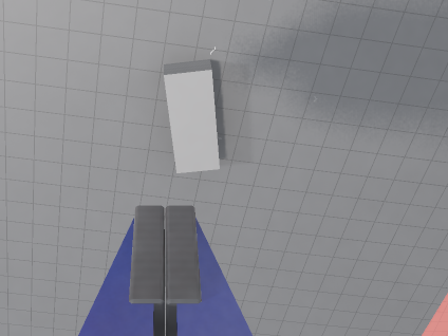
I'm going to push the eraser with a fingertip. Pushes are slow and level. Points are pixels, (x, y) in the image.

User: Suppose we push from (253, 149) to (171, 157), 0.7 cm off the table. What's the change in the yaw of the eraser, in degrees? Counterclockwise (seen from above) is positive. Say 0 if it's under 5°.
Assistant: -50
